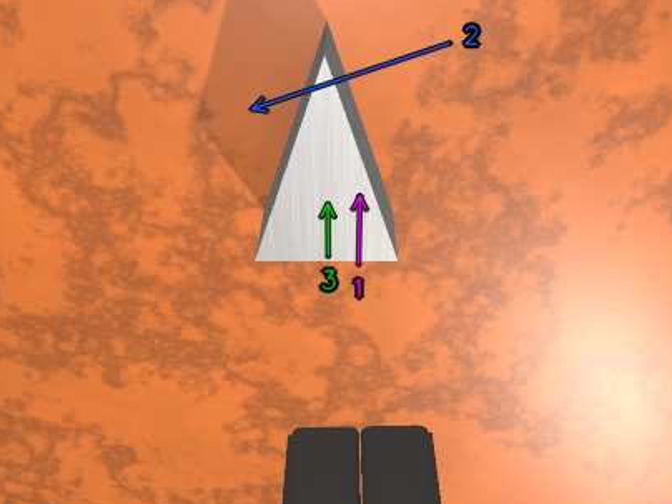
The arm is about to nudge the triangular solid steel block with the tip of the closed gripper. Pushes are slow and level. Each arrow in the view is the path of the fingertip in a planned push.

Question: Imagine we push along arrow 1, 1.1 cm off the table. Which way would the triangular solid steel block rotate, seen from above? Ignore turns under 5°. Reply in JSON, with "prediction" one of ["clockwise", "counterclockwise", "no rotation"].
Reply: {"prediction": "counterclockwise"}
